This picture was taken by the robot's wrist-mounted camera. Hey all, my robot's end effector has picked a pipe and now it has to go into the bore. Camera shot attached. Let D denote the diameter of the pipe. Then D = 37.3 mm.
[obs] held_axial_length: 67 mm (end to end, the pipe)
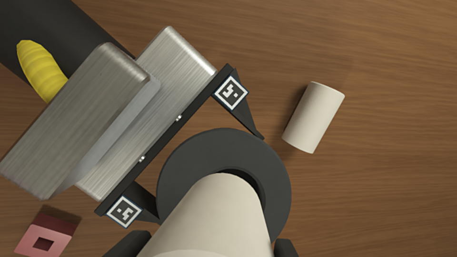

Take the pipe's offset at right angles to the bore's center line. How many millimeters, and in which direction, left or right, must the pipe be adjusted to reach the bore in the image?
5 mm, right

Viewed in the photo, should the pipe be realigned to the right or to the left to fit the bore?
Right

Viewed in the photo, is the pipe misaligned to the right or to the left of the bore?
Left

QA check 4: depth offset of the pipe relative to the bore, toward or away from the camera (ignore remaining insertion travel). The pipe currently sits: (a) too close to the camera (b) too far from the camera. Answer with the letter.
a

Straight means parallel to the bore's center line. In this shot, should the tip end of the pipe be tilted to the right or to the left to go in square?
It should be tilted to the left.

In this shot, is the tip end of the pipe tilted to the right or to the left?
It's tilted to the right.

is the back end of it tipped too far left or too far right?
left
